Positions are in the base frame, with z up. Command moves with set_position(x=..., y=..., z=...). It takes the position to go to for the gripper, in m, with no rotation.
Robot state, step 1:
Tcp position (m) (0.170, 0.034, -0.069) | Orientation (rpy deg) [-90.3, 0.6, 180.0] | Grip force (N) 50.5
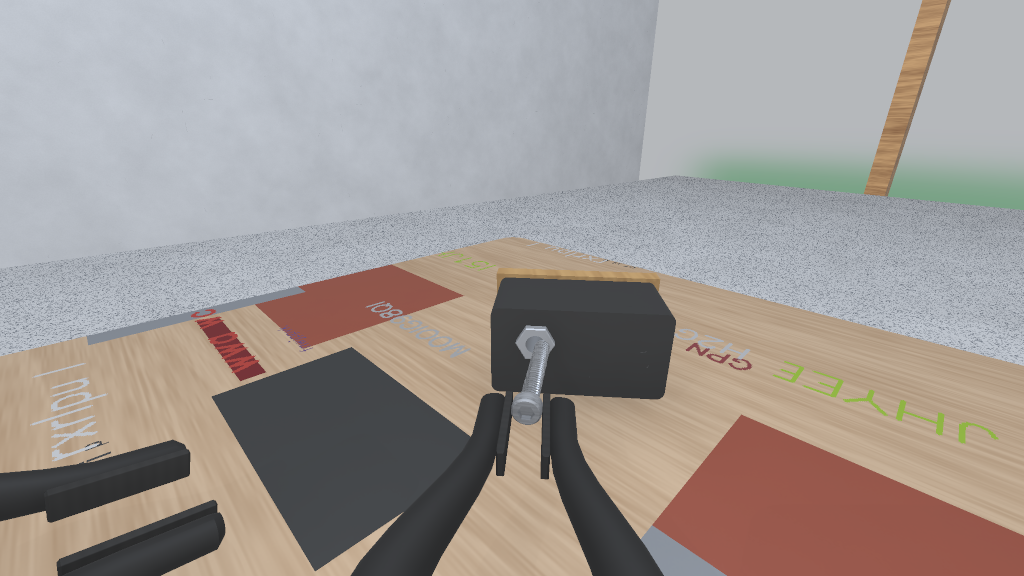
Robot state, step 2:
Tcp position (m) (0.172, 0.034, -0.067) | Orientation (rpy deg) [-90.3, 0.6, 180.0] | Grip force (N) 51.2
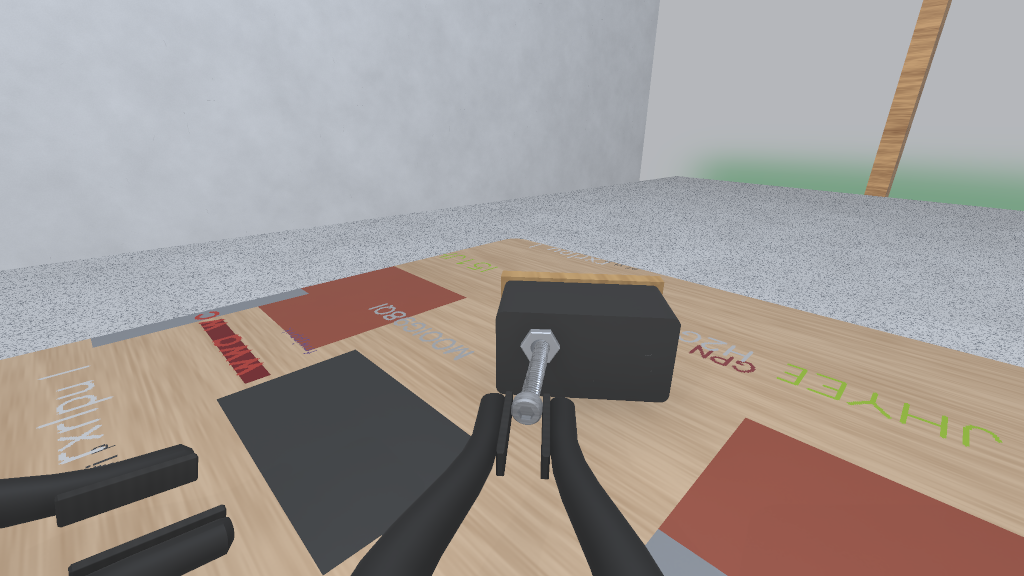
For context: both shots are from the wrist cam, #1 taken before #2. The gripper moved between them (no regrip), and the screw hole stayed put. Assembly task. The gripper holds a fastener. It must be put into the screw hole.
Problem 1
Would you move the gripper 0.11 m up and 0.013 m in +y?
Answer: set_position(x=0.172, y=0.047, z=0.043)
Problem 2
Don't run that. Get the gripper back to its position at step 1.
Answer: set_position(x=0.170, y=0.034, z=-0.069)
